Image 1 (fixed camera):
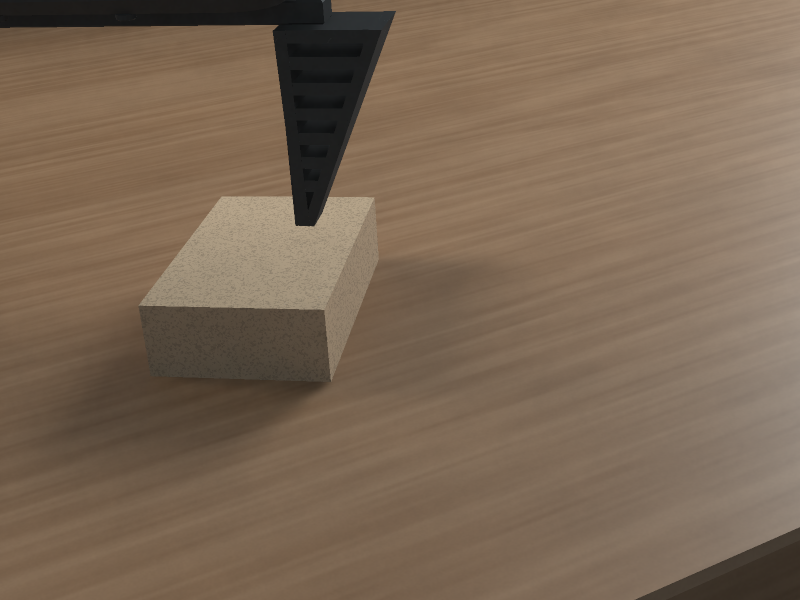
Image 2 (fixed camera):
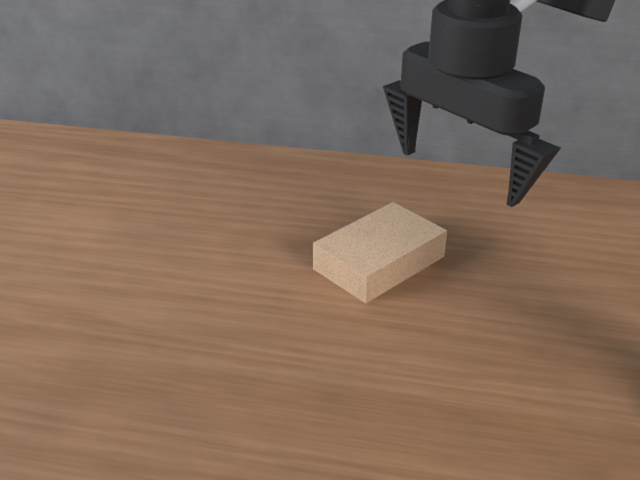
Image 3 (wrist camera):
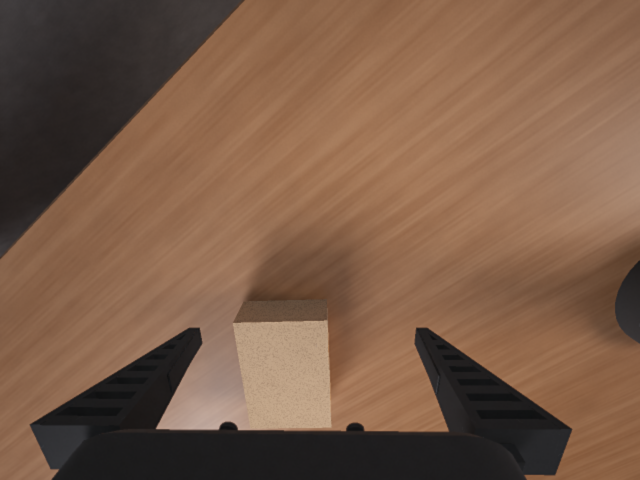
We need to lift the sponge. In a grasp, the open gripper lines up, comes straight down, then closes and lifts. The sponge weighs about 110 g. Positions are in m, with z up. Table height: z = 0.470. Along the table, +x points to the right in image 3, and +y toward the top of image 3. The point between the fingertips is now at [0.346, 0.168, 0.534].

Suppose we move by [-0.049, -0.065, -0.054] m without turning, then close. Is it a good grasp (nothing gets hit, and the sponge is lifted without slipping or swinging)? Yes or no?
No

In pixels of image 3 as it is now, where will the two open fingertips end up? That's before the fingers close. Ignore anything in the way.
[177, 360] and [315, 360]

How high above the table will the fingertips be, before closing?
0.009 m

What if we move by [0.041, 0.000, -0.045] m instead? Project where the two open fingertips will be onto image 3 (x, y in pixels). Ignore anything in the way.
[296, 290] and [461, 289]

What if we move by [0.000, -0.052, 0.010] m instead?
[207, 432] and [409, 434]
